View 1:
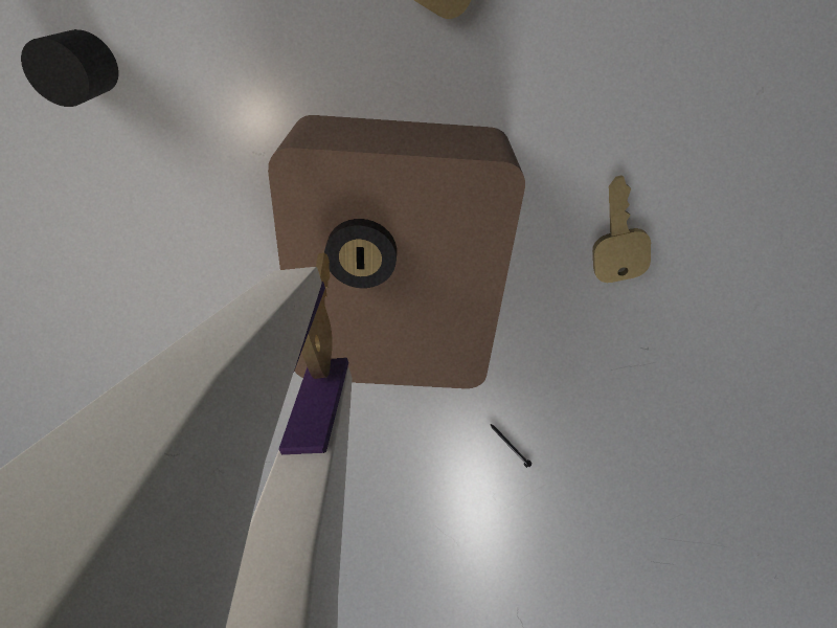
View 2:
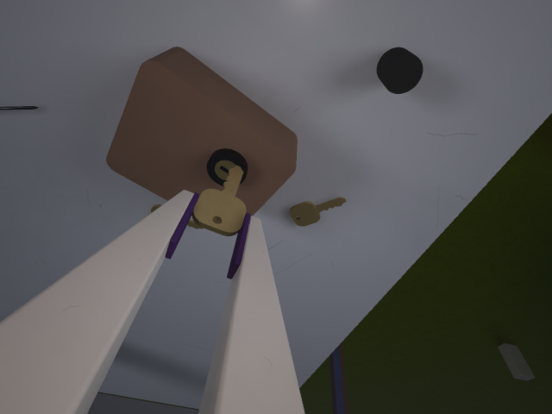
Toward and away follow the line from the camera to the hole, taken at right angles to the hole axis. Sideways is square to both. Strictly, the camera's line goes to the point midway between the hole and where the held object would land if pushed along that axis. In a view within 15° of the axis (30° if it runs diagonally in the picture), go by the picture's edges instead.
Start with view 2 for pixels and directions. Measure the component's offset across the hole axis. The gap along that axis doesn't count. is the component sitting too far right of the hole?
yes
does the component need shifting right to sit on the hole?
no
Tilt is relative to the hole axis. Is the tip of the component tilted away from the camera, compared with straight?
No
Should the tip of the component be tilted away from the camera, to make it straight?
Yes
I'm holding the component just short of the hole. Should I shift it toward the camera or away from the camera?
I should shift it away from the camera.
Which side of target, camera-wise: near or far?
Near.
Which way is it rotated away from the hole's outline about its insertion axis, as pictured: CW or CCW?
CCW
